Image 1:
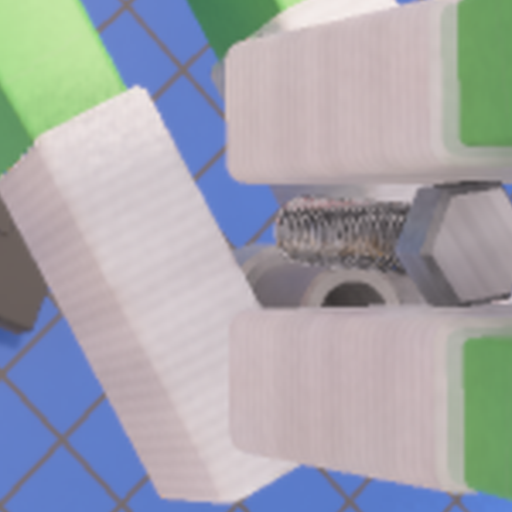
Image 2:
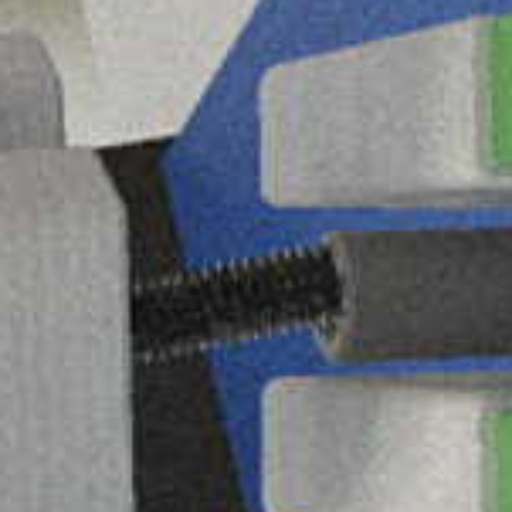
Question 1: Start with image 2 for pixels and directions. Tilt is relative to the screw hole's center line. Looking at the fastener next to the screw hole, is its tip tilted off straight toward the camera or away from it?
Its tip is tilted off toward the camera.
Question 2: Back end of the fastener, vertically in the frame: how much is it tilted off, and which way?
10.1°, down
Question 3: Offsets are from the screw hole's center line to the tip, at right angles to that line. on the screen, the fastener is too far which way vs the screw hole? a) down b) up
b
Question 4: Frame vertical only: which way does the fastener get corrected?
Toward the bottom
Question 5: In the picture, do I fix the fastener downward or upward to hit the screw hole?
Fix it downward in the picture.
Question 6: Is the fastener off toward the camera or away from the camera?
toward the camera
